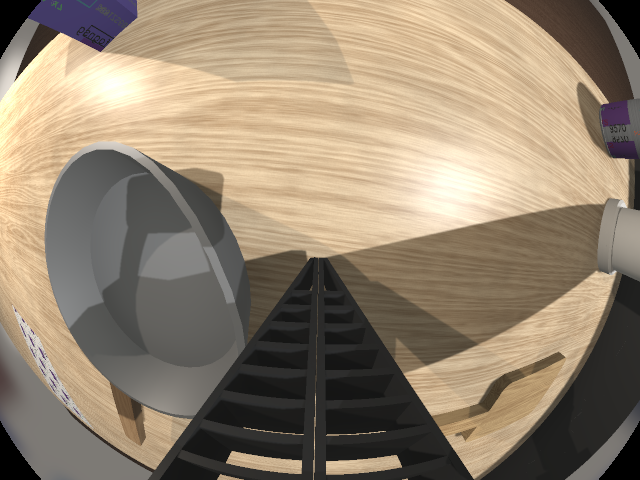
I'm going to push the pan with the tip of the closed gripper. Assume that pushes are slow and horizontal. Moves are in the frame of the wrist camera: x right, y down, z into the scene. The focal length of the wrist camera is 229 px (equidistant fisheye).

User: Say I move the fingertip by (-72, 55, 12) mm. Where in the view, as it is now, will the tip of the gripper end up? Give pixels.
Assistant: (199, 353)

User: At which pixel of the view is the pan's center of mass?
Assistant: (136, 302)

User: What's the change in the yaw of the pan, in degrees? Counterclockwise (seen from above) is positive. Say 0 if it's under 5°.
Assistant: -25

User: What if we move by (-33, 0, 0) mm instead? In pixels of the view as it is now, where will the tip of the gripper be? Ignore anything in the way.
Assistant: (247, 267)
